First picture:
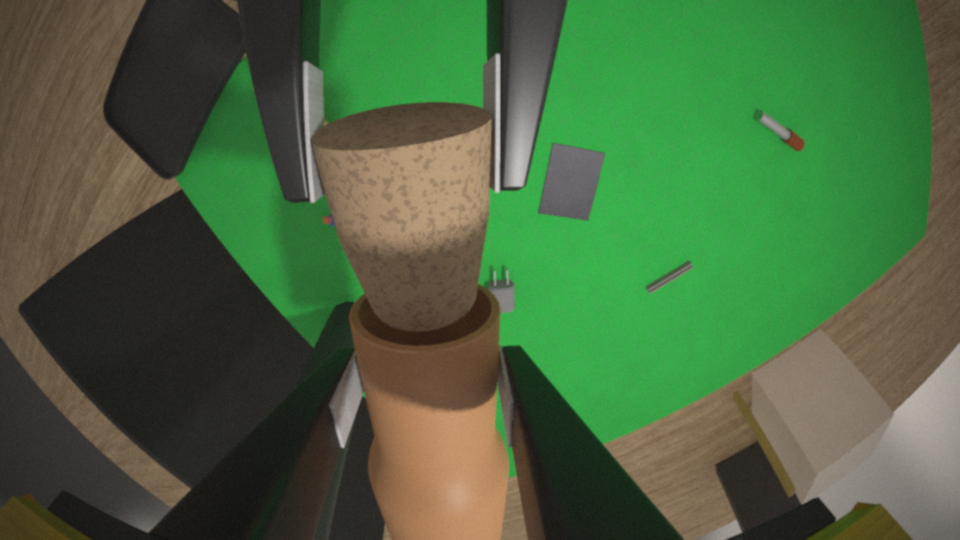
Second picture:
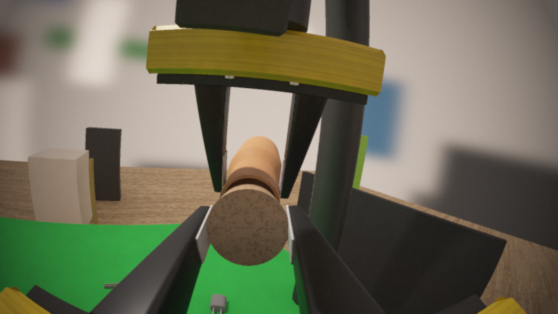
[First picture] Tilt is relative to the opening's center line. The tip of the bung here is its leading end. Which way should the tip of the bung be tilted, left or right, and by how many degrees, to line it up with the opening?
Left, 4 degrees
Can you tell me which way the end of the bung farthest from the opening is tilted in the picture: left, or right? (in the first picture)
Left
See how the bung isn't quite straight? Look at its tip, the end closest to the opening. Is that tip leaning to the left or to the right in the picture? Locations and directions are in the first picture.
Right
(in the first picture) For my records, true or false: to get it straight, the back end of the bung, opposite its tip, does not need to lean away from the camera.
False
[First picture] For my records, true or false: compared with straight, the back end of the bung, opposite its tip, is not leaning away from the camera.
True
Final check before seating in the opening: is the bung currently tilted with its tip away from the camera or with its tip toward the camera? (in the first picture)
It is tilted with its tip 11° away from the camera.
